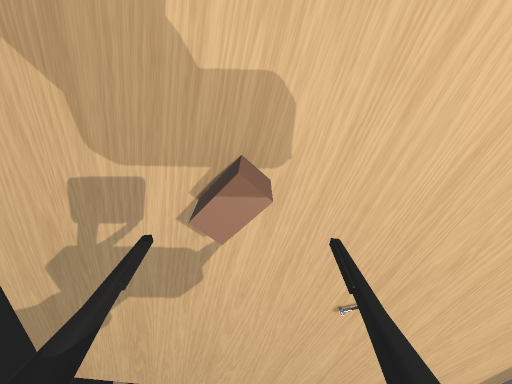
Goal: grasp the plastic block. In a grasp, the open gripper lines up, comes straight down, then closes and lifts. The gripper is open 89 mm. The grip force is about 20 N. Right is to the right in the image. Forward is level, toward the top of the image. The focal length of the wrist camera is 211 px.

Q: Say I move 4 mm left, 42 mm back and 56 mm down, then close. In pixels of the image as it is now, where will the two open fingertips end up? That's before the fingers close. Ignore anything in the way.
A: (188, 229) and (296, 231)

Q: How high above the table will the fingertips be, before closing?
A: 20 mm

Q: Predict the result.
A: A finger catches its edge, and pushes it aside.

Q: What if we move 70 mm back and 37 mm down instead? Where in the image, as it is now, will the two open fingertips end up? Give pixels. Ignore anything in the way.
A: (192, 271) and (301, 272)

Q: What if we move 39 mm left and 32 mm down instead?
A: (112, 202) and (253, 205)
